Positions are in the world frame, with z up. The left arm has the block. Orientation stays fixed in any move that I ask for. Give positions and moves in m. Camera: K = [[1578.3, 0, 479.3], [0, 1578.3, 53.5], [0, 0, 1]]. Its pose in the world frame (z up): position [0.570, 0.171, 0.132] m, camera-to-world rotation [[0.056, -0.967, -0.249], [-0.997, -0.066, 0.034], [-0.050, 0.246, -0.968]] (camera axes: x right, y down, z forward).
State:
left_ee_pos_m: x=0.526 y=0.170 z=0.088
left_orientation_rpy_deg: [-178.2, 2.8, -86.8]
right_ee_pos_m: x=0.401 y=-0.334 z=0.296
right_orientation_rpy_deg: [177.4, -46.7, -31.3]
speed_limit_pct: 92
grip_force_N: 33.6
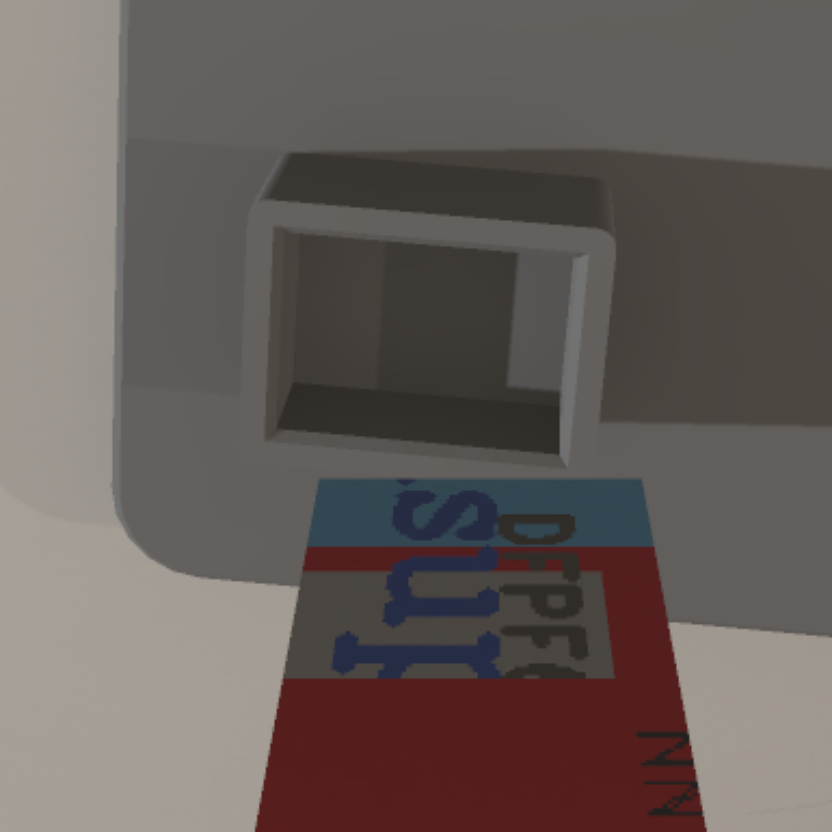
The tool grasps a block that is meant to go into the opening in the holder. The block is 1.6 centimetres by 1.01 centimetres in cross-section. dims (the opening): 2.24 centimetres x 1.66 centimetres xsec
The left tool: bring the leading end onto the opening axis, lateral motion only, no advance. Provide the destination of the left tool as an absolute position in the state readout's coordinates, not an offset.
x=0.518 y=0.176 z=0.088
